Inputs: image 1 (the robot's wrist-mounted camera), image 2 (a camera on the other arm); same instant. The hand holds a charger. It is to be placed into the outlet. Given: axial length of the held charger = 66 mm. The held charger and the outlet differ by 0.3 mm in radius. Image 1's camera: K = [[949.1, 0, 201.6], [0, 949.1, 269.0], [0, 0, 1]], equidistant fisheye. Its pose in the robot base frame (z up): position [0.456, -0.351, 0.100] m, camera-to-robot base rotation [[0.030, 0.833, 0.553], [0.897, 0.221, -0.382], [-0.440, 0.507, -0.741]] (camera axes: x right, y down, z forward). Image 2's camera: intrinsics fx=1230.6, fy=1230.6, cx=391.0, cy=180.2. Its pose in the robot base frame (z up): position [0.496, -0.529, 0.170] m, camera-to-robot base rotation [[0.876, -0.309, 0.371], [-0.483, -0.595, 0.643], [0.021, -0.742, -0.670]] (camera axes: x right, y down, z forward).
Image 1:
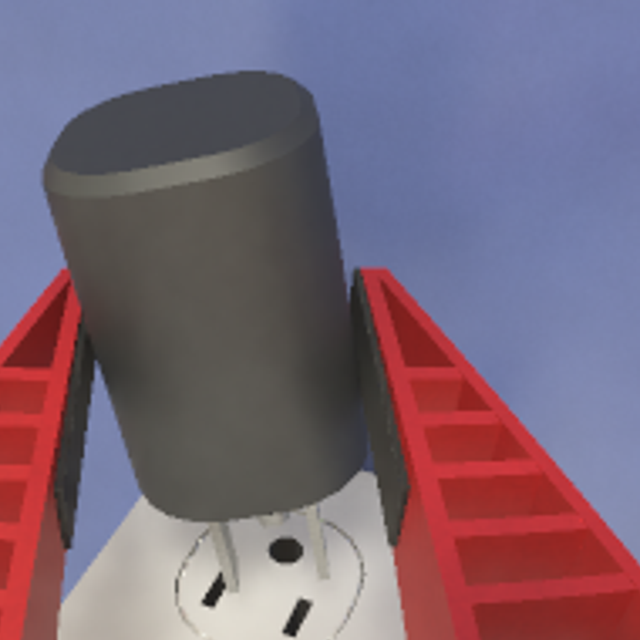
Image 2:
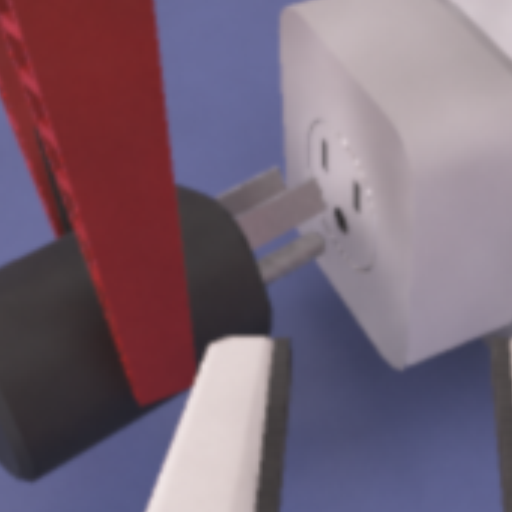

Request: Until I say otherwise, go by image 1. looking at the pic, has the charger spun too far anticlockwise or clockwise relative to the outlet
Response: anticlockwise
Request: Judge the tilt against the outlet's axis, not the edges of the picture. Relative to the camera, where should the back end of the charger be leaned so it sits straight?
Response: Toward the camera
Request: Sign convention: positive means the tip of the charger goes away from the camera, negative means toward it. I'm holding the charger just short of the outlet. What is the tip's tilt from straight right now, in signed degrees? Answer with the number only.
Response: -4
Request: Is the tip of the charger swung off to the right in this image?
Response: Yes.
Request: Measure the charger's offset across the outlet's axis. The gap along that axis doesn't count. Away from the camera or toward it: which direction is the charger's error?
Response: Away from the camera.
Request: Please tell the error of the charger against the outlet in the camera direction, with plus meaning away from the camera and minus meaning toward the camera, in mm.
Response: +1.1 mm
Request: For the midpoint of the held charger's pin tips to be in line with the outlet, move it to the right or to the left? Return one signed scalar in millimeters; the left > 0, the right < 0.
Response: 0.6
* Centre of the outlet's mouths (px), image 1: (270, 578)
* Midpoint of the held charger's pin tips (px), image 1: (276, 546)
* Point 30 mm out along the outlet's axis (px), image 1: (275, 433)
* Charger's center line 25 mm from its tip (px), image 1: (245, 412)
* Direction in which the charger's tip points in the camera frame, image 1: [0.21, 0.86, 0.47]
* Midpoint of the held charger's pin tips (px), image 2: (310, 212)
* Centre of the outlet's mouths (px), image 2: (340, 196)
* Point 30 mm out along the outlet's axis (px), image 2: (185, 251)
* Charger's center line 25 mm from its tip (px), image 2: (193, 276)
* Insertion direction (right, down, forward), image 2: [0.88, -0.31, 0.37]
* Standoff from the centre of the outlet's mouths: 6.1 mm
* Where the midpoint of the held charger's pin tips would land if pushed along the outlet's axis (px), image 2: (340, 201)
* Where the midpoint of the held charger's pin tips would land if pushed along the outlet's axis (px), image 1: (275, 572)
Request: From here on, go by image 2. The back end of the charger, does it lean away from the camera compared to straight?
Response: No
